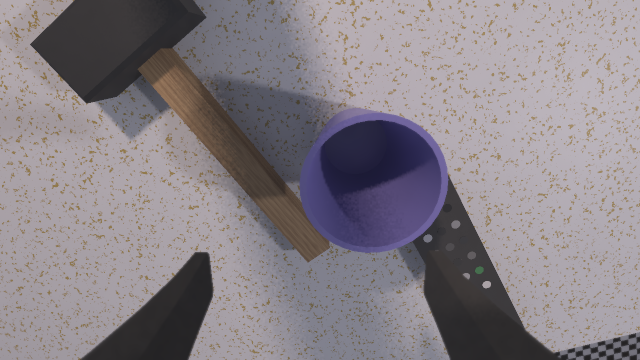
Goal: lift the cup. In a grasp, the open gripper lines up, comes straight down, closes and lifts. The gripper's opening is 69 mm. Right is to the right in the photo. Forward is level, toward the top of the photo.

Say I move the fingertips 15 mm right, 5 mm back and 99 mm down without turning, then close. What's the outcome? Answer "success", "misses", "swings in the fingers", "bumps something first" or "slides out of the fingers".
success
